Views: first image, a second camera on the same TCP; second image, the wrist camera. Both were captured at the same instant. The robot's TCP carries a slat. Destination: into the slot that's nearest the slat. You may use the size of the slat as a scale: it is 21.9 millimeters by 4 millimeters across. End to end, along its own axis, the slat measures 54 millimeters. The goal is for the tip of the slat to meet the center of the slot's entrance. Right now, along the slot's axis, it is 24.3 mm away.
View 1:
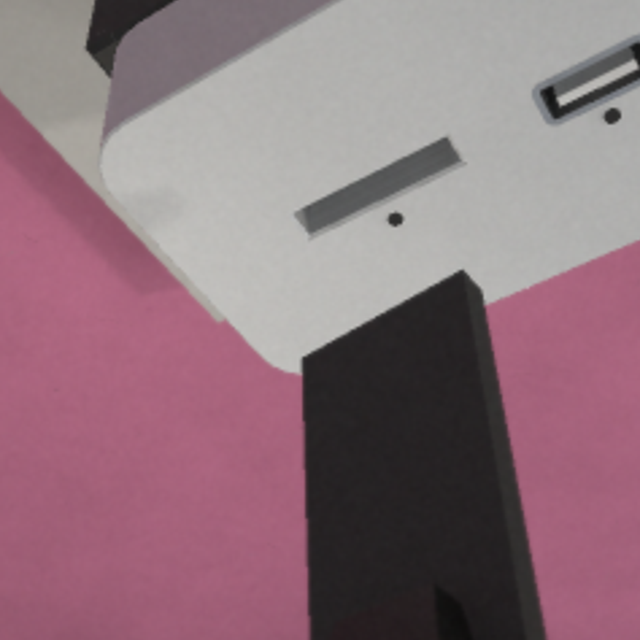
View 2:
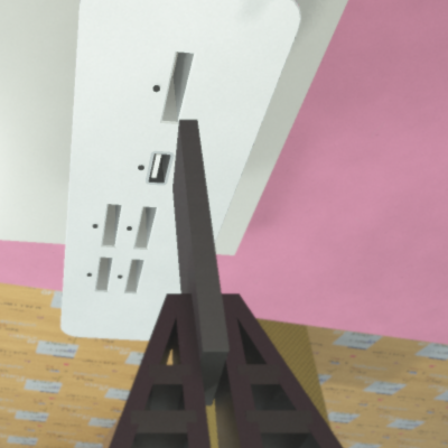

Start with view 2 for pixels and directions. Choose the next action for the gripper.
Twist the slat 6° clockwise, as seen from its back end. Then slide it straight in.
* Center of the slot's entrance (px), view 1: (375, 189)
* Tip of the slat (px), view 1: (388, 323)
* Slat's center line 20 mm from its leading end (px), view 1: (403, 462)
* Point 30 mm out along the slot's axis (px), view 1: (392, 359)
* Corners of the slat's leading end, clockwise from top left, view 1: (301, 356), (462, 267), (481, 289), (322, 374)
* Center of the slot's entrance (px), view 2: (177, 90)
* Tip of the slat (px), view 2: (184, 155)
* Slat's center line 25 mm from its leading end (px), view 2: (193, 242)
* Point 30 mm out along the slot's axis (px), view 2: (186, 173)
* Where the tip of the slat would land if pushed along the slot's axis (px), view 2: (177, 89)
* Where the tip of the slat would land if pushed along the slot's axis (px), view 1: (375, 190)
